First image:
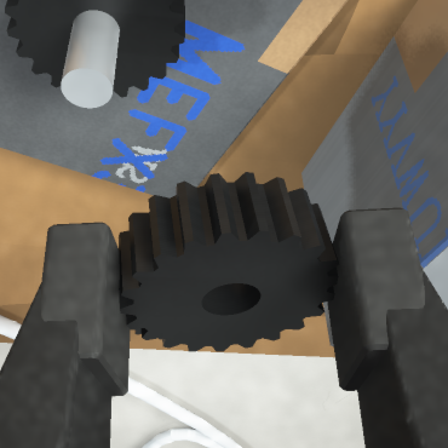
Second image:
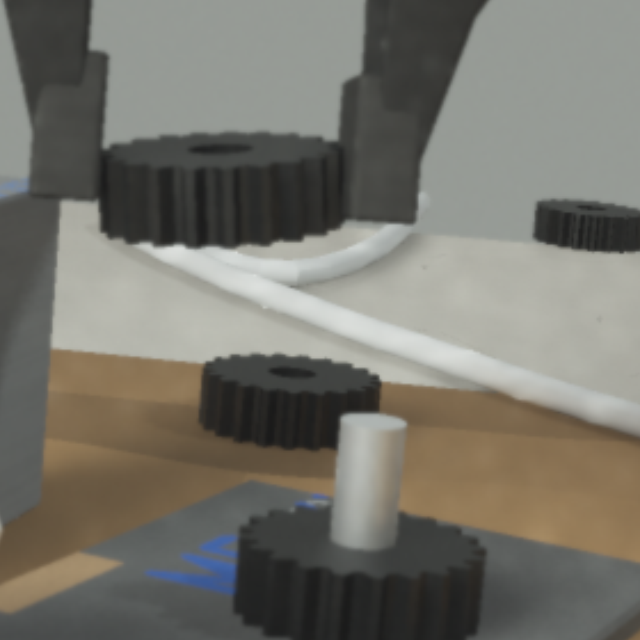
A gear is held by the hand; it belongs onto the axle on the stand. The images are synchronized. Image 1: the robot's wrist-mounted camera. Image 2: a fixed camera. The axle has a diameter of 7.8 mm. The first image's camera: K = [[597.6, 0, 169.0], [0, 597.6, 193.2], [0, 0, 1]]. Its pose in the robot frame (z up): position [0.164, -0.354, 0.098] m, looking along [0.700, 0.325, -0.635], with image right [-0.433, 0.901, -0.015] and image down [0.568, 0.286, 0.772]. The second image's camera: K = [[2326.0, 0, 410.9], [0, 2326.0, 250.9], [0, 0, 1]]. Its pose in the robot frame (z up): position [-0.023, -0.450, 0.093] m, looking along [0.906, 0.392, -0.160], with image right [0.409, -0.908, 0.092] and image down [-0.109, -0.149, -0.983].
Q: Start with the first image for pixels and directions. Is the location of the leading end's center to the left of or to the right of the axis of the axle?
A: right
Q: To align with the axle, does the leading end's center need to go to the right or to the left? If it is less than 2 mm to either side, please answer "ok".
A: left
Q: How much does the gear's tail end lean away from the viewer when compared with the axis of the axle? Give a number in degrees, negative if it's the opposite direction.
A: -2
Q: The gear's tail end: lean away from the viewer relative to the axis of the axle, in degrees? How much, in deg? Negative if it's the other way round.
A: -2
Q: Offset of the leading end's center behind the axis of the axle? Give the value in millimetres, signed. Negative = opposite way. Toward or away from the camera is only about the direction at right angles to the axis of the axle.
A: 10.5
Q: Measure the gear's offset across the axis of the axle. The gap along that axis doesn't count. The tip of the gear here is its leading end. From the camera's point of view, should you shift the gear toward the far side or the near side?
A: The near side
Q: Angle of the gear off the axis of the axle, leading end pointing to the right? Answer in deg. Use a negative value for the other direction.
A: -6
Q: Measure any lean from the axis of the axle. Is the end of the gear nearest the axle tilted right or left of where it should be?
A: left
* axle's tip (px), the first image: [86, 88]
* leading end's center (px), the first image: [220, 243]
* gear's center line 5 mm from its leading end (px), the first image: [225, 272]
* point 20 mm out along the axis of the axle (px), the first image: [71, 190]
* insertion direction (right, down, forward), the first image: [0.02, -0.77, 0.64]
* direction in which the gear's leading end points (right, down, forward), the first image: [-0.09, -0.75, 0.66]
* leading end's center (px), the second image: [222, 225]
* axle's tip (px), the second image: [373, 421]
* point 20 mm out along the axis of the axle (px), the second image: [389, 255]
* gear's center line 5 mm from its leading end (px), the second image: [221, 185]
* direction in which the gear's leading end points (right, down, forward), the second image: [0.02, 0.98, 0.20]
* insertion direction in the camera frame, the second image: [-0.09, 0.98, 0.16]
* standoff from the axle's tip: 20.0 mm
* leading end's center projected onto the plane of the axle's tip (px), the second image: [210, 385]
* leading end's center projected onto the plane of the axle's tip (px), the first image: [215, 143]
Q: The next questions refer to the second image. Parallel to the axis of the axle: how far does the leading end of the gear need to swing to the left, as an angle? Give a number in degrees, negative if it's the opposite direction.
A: 6
